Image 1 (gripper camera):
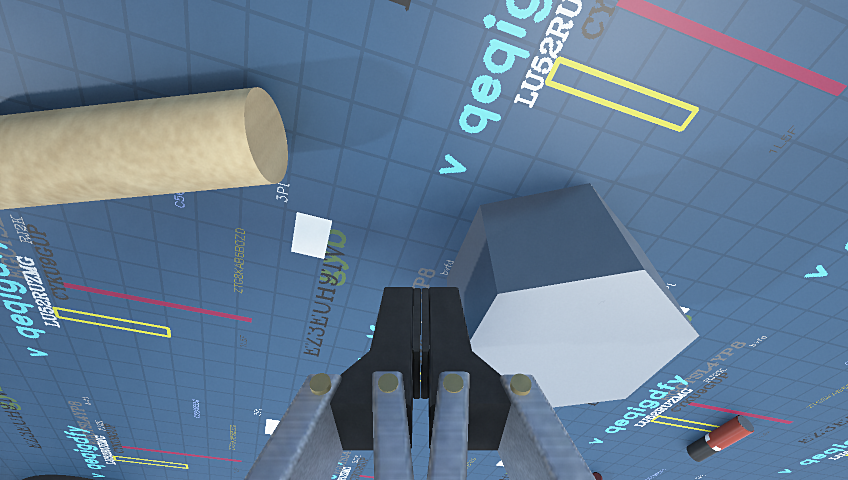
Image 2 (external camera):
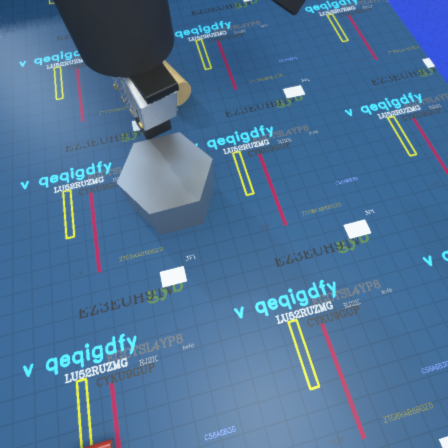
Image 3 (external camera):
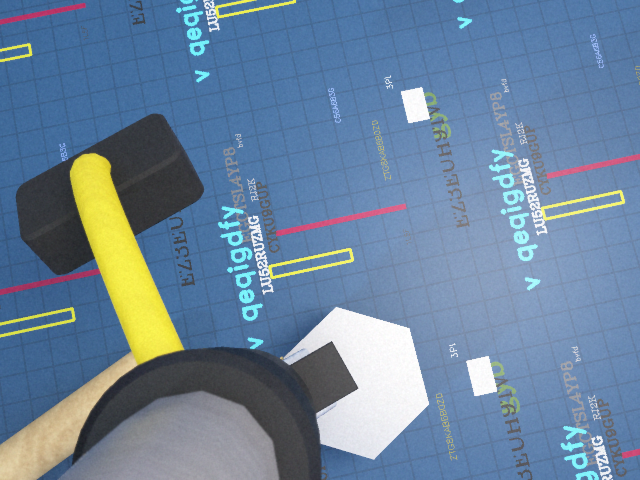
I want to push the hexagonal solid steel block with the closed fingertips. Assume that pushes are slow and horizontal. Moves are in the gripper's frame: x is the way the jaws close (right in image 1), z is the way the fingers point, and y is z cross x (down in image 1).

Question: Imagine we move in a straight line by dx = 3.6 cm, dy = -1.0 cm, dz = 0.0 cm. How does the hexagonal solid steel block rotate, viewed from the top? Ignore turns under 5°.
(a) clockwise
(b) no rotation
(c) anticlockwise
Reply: a

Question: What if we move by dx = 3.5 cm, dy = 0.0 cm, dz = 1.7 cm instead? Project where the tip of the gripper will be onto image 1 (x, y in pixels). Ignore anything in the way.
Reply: (524, 276)

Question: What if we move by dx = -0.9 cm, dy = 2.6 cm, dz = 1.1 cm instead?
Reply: (397, 336)
